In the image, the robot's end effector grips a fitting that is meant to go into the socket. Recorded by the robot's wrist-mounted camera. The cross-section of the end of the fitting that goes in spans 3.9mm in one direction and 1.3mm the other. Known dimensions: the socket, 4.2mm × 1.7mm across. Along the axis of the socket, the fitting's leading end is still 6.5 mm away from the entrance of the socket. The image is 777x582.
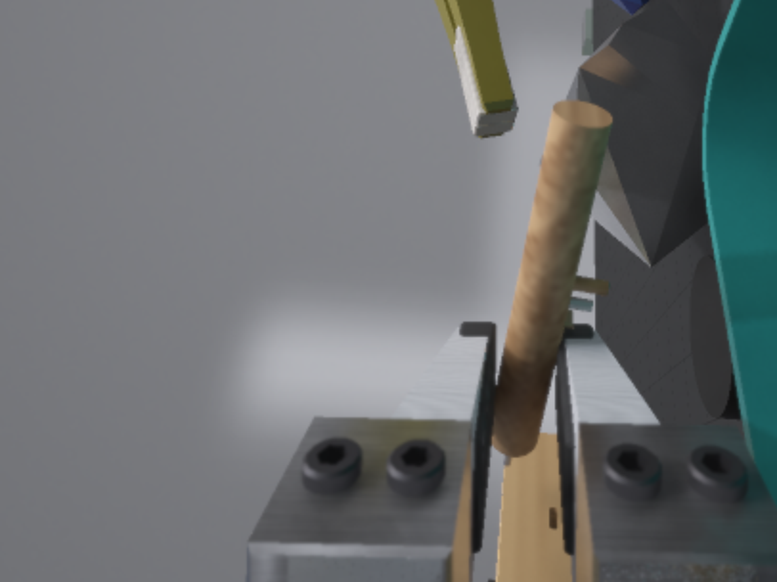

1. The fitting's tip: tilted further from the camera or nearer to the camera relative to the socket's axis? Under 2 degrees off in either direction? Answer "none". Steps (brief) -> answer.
If it were straight, the fitting would be seen about 50° from end-on
It's seen about 40° from end-on
Its tail end leans 50 - 40 = 10° nearer to the camera, so its tip points further from the camera
=> further
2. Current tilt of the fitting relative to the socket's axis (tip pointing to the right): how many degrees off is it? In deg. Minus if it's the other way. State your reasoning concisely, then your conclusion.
Tip at (507, 456)
50 mm back along its center line: (559, 218)
If it were straight, that would be at (526, 189)
The difference has a component of 35.7 px to the right
At about 5.97 px/mm, that's 35.7 / 5.97 = 6.0 mm
Its tail end leans asin(6.0 / 50) = 7° that way, so its tip points to the left
=> -7
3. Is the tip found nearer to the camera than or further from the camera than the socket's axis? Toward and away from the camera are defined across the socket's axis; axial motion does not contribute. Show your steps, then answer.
Tip at (507, 456), socket at (553, 518)
Gap along the axis ≈ 6.5 mm
Pushed straight in, it lands at (505, 489)
Its miss has a component of 22.4 px further from the camera
Scale that way ≈ 4.85 px/mm
Offset = 22.4 / 4.85 = 4.6 mm
=> further
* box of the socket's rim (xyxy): [548, 507, 558, 529]
